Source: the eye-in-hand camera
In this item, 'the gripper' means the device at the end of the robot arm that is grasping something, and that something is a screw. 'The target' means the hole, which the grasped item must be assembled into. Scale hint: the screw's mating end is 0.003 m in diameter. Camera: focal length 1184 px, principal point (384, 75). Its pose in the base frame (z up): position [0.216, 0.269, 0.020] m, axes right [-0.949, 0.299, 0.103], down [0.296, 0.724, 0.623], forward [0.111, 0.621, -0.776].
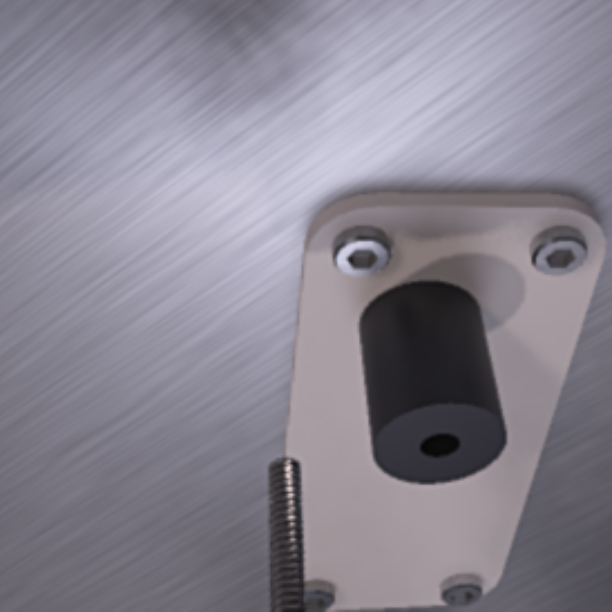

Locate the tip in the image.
(284, 465)

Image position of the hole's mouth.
(440, 445)

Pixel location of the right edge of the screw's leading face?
(301, 463)

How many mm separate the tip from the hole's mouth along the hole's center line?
6.3 mm

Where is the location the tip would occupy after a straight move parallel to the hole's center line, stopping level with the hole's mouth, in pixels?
(282, 405)

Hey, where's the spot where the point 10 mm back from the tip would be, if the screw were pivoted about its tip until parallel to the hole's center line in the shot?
(289, 573)

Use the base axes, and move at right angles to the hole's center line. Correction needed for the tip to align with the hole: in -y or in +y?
+y

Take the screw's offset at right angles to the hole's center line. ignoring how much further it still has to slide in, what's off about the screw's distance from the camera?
it's too close

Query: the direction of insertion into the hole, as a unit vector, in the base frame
[0.00, 0.00, -1.00]

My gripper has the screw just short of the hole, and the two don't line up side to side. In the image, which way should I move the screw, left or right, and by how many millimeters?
Right, 14.5 mm

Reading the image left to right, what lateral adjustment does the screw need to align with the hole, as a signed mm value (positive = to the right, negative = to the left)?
+14.5 mm

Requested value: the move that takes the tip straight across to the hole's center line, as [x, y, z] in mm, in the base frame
[-11.7, 12.6, 0.0]

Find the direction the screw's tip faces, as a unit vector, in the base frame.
[-0.02, 0.00, -1.00]
